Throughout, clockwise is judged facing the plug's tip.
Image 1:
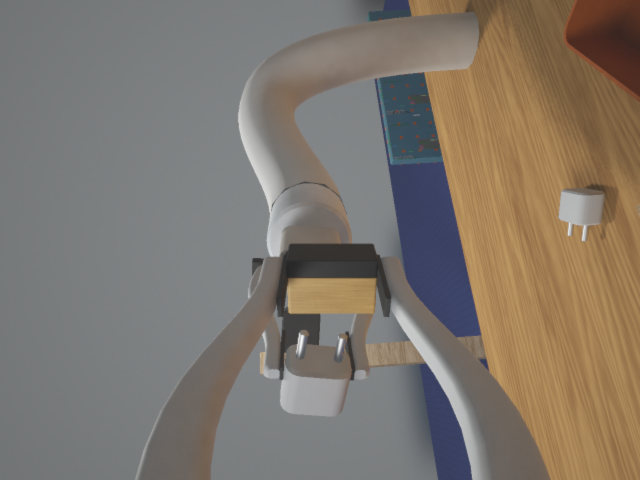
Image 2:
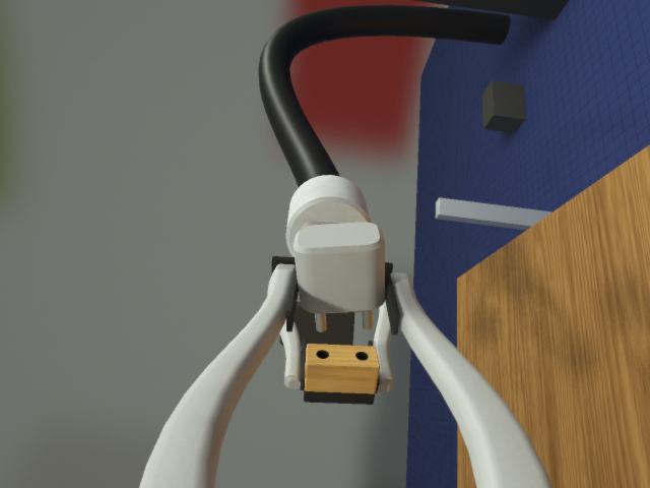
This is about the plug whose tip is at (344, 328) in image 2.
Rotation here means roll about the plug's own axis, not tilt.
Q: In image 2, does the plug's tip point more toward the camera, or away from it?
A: away
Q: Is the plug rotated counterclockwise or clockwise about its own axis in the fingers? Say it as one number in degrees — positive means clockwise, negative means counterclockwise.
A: 0.0
